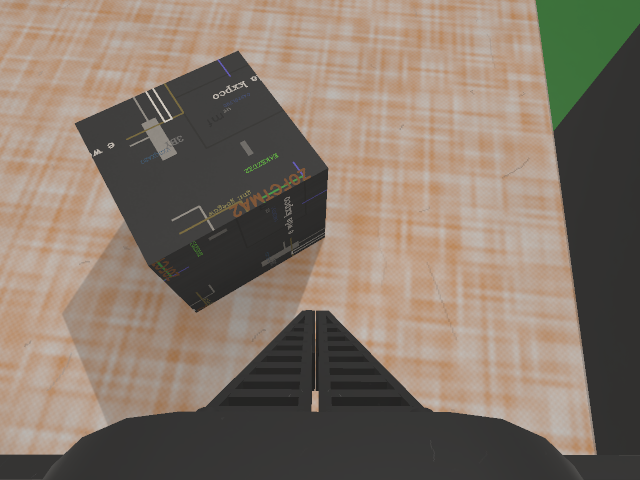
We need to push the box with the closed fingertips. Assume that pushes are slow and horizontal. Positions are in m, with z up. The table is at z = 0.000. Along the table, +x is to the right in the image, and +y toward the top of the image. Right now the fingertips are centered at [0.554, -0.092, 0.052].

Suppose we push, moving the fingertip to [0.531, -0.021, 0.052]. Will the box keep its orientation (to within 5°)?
No.

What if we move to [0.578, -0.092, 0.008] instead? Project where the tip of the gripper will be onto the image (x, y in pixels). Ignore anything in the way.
[377, 351]

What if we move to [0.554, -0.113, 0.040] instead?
[315, 404]

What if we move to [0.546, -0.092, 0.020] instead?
[296, 346]

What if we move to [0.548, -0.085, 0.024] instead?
[300, 325]

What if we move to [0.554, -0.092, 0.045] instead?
[315, 332]

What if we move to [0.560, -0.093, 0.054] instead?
[336, 332]

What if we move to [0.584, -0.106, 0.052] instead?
[421, 375]

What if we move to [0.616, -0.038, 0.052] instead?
[492, 178]
